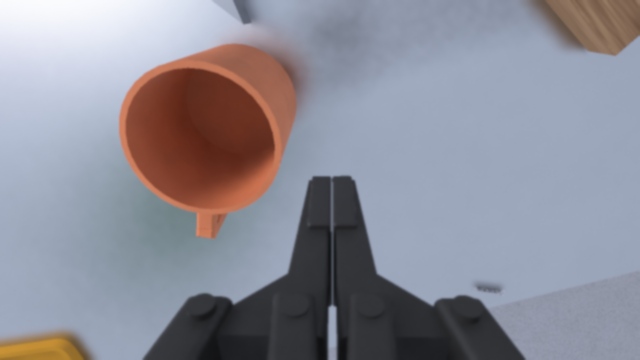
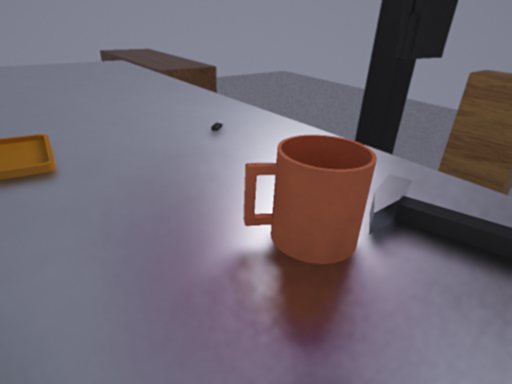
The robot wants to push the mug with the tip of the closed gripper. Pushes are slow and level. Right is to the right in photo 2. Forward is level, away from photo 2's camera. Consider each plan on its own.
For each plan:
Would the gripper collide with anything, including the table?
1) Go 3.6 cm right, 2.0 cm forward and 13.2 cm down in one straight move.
No.
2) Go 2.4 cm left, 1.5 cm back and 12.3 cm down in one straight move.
No.
